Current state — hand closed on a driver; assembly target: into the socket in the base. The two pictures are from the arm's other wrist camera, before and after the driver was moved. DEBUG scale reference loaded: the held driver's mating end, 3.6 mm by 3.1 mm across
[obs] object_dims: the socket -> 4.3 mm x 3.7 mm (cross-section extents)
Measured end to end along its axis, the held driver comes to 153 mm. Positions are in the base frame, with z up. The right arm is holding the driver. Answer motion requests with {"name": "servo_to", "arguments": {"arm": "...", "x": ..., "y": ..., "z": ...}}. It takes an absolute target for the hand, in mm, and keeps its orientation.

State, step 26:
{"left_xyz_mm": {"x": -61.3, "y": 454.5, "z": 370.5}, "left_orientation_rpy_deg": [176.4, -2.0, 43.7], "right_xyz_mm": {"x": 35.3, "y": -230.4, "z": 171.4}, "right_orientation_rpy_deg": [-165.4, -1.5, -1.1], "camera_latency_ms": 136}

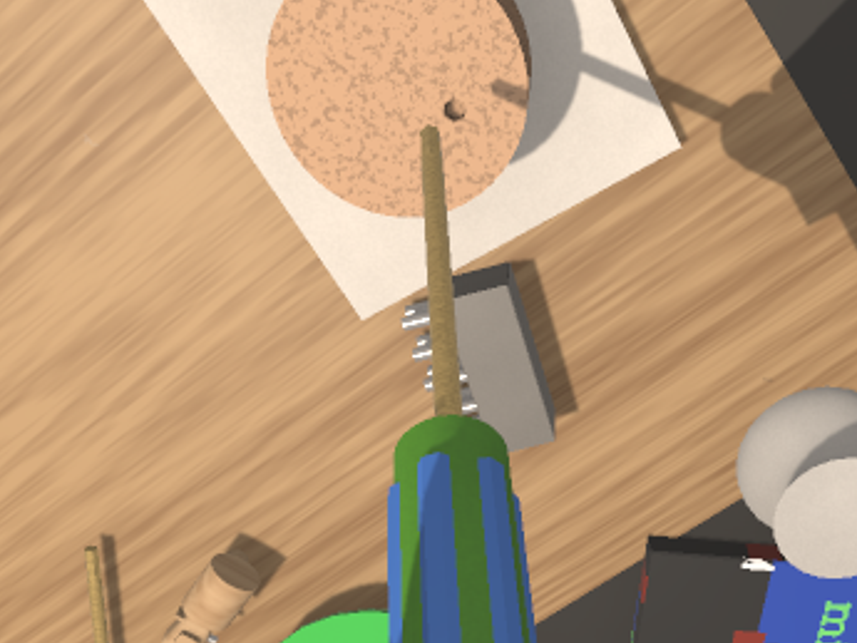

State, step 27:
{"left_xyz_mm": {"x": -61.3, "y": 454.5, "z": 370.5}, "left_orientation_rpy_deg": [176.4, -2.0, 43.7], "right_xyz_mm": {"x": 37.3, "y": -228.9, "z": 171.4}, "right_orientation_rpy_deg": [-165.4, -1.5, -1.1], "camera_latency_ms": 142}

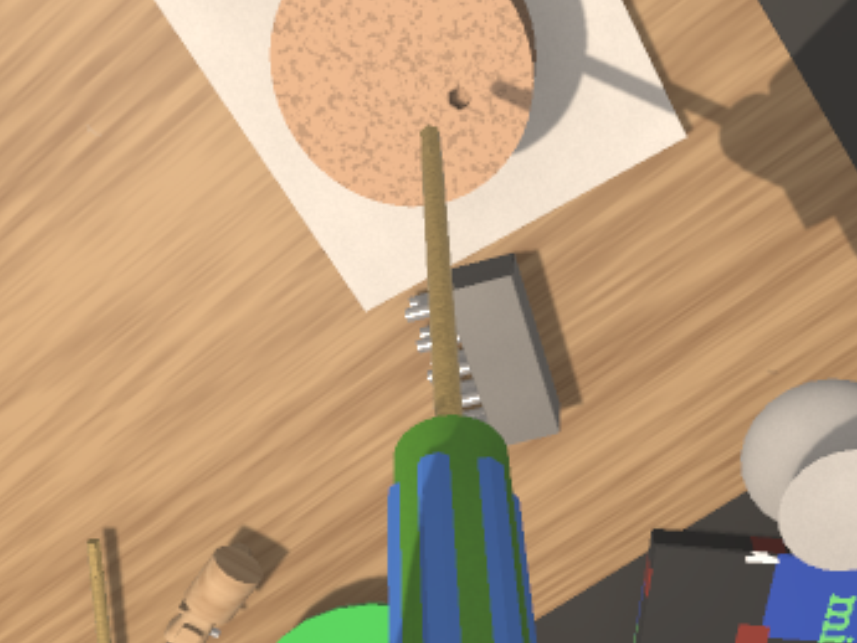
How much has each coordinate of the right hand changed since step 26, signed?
{"x": 2.0, "y": 1.5, "z": 0.0}

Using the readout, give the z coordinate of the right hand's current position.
171.4

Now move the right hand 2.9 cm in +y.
{"name": "servo_to", "arguments": {"arm": "right", "x": 37.3, "y": -199.9, "z": 171.4}}
